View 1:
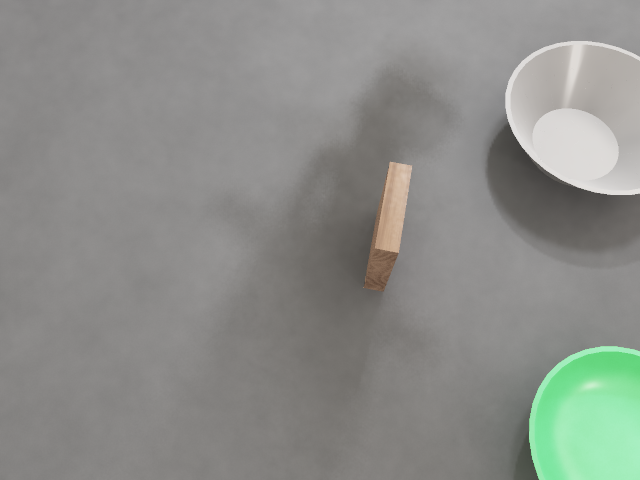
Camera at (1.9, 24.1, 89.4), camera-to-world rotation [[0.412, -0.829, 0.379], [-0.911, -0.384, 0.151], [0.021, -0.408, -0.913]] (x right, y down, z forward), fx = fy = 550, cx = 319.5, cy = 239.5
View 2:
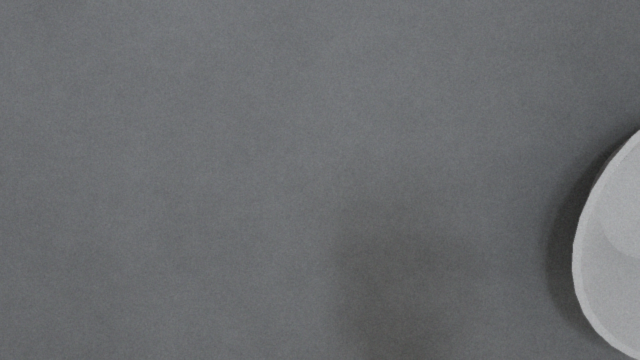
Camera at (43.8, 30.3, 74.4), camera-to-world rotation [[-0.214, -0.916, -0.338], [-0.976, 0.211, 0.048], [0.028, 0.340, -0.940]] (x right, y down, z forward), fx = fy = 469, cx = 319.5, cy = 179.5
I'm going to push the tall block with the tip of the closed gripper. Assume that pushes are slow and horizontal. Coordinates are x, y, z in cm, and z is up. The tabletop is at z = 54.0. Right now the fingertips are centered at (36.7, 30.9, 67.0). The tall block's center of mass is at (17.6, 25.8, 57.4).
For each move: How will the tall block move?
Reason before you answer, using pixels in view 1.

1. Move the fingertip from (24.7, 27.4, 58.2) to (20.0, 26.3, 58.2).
Center of mass: (386, 230)
Path: (403, 131) to (393, 190)
The line of the push goes through the center of mass.
That leaves almost no lever to turn it.
Answer: It slides along with almost no turn.
